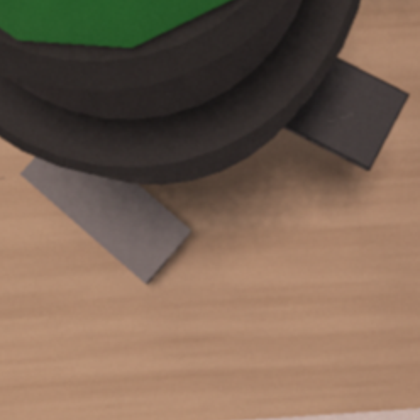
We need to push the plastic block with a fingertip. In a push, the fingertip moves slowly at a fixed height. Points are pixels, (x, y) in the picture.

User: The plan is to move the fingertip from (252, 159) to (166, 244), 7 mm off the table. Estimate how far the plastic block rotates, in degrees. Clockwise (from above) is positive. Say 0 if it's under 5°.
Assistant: 27
